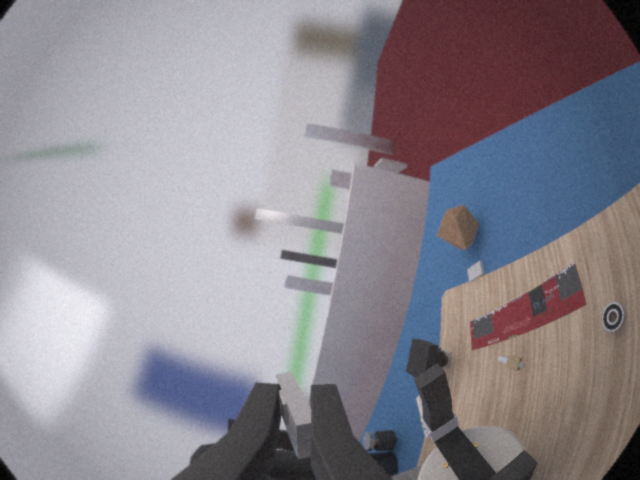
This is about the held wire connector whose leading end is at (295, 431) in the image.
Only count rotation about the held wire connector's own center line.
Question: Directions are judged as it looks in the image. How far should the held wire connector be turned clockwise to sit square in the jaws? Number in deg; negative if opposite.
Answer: +18
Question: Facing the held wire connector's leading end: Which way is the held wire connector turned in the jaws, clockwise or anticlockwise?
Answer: Clockwise
